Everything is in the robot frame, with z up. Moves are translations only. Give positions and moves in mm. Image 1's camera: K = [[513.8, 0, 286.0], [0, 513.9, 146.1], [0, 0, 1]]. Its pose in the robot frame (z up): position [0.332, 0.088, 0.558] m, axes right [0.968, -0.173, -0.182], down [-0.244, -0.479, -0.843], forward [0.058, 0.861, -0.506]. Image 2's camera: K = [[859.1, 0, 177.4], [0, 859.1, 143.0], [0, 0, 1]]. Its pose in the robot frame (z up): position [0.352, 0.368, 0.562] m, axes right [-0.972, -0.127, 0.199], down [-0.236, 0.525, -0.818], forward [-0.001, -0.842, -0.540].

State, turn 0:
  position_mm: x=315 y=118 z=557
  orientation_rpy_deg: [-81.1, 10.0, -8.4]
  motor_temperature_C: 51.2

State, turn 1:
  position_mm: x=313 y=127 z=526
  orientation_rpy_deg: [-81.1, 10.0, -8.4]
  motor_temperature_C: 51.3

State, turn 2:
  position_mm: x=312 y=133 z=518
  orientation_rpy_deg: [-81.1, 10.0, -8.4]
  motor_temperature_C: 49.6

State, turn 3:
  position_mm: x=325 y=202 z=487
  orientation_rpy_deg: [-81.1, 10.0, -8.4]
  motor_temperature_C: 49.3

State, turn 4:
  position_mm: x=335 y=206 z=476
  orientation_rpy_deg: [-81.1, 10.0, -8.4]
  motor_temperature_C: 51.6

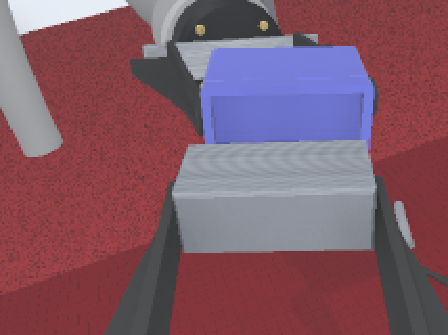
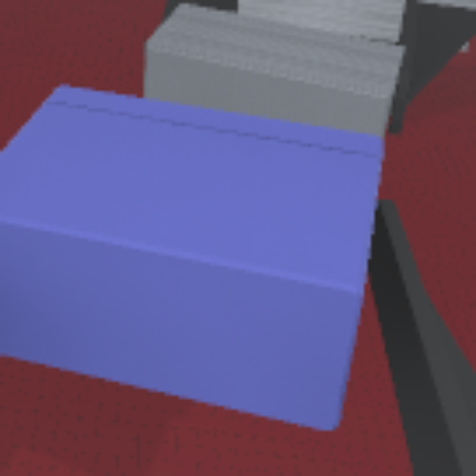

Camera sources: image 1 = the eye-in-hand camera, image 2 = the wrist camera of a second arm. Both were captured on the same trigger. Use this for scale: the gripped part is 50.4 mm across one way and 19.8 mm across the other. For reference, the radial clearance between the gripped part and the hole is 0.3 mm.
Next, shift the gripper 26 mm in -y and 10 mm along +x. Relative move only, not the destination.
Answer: x=10 y=-26 z=0

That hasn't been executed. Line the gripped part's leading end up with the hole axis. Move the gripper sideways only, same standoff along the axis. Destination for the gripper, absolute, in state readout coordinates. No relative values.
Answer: x=339 y=205 z=477

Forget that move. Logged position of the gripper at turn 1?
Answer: x=313 y=127 z=526

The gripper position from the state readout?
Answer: x=335 y=206 z=476
